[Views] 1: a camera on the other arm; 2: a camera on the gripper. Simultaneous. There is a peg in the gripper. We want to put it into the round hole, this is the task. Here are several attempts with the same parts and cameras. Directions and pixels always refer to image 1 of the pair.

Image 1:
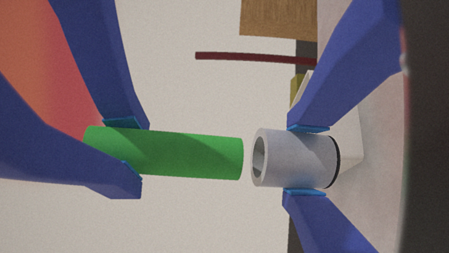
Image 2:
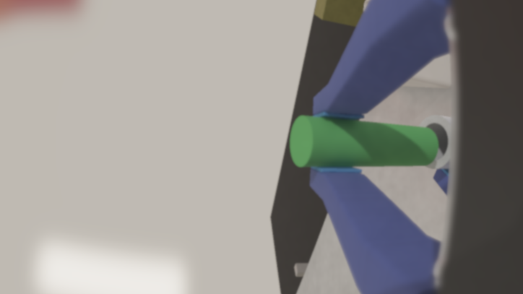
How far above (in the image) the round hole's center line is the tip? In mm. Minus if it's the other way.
-1.7
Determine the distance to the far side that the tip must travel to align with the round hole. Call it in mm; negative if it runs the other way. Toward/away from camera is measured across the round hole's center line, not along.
3.0
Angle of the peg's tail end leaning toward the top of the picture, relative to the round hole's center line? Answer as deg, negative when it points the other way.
0.0
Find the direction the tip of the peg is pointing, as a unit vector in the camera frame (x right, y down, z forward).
[0.94, 0.07, 0.33]

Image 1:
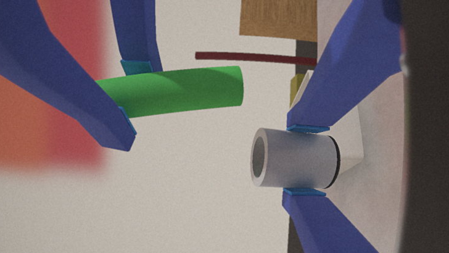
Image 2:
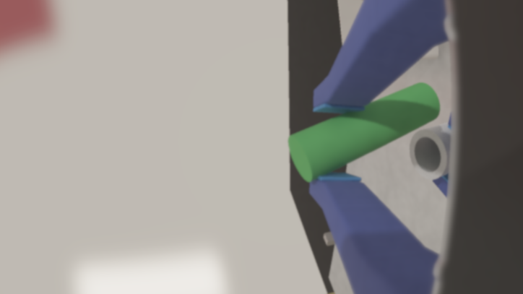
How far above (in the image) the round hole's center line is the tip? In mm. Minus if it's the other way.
34.6
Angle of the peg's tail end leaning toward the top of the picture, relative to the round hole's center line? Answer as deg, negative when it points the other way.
-11.6
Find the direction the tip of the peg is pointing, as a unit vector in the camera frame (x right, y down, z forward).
[0.94, -0.13, 0.32]

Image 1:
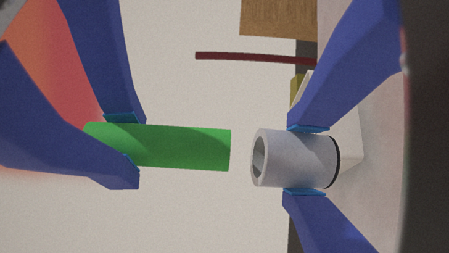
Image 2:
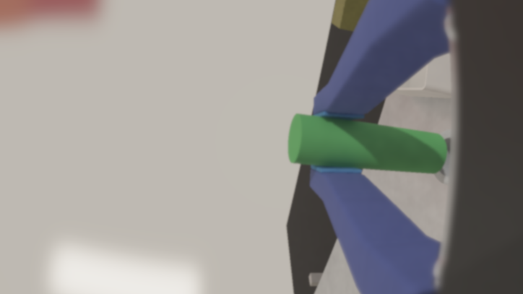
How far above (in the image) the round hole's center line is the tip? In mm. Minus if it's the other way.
2.1
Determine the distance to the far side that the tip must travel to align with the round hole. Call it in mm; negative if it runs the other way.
0.9
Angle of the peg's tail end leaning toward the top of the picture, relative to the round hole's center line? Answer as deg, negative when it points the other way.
-0.9
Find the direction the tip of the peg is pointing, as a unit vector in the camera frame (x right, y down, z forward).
[0.98, 0.06, 0.21]

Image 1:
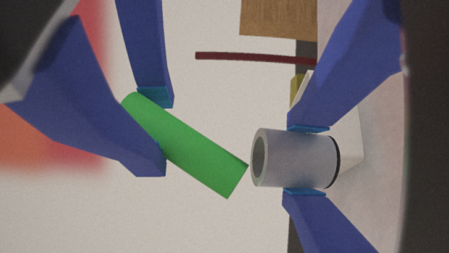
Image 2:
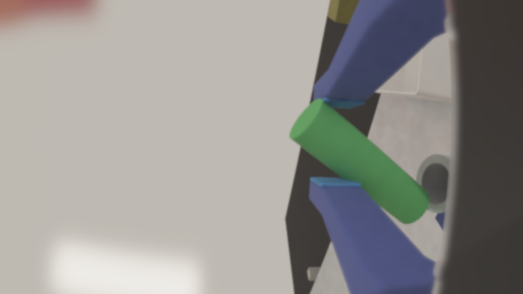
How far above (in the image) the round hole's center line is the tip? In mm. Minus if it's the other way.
-13.2
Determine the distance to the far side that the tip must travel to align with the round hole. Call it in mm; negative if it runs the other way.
-0.8
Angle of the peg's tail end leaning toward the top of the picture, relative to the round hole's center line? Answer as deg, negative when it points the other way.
29.1
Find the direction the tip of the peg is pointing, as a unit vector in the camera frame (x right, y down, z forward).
[0.84, 0.54, 0.02]
